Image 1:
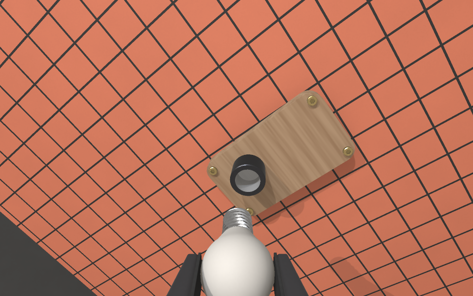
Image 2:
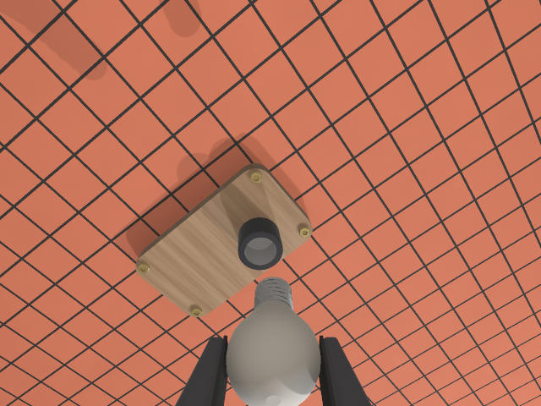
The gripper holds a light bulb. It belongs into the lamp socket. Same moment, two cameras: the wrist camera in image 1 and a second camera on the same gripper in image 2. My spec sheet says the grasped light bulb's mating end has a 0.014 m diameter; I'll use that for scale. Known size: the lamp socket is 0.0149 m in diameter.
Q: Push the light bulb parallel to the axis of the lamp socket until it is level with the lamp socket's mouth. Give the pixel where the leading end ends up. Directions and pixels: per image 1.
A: (242, 184)
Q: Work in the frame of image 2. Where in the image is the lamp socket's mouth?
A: (260, 251)
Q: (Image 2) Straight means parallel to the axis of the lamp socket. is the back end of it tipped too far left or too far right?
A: left
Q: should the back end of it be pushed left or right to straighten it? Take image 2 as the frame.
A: right
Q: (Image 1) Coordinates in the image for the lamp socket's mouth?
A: (247, 180)
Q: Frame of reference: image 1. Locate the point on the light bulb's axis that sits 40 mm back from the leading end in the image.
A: (237, 294)
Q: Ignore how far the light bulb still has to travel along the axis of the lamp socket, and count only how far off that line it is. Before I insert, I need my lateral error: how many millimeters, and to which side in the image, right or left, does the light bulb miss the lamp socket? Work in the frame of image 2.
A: 3.2 mm, right
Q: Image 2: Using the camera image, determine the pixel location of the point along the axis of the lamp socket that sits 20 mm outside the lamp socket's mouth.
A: (263, 276)
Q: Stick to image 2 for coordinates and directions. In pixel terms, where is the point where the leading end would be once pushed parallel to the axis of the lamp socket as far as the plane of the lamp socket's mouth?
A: (267, 246)
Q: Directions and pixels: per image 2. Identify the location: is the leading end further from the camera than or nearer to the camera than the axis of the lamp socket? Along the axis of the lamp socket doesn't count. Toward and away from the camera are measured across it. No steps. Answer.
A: Nearer
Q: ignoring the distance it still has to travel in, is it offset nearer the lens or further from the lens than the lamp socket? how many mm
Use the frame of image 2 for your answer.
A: nearer the lens, 2.2 mm
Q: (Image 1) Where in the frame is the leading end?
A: (237, 219)
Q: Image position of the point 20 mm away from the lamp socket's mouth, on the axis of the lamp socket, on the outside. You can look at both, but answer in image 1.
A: (245, 199)
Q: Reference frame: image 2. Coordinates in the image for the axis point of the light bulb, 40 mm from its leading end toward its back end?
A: (273, 386)
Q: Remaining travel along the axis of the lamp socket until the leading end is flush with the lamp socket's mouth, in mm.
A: 33.0 mm
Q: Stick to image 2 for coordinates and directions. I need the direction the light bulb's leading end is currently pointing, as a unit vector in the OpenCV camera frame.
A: [0.00, -0.38, 0.93]
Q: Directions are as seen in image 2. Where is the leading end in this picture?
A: (273, 291)
